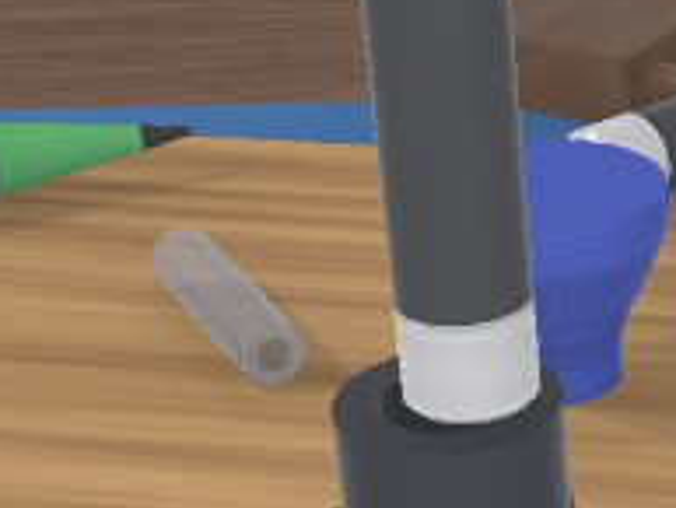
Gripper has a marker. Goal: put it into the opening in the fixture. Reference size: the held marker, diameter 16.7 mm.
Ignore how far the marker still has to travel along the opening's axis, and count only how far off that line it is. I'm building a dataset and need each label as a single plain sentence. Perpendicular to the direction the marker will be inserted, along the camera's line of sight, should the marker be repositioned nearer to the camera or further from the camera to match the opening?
It should be repositioned further from the camera.

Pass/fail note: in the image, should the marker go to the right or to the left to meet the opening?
To the left
